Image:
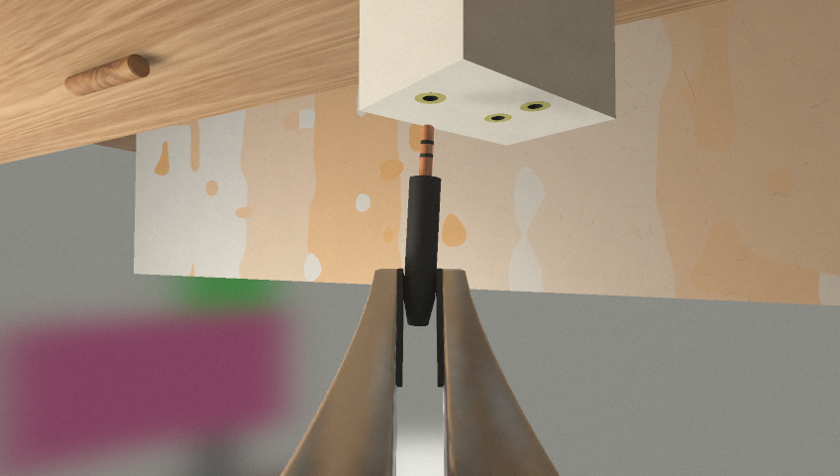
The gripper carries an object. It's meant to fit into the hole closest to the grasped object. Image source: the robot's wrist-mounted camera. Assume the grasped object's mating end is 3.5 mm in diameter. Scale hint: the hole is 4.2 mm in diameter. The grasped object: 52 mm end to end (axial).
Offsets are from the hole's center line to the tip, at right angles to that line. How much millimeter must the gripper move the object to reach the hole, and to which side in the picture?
0.7 mm to the right
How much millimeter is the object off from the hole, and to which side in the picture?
0.7 mm to the left
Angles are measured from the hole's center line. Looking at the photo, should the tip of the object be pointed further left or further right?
It should be pointed further left.
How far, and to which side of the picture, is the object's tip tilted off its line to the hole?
3° to the right
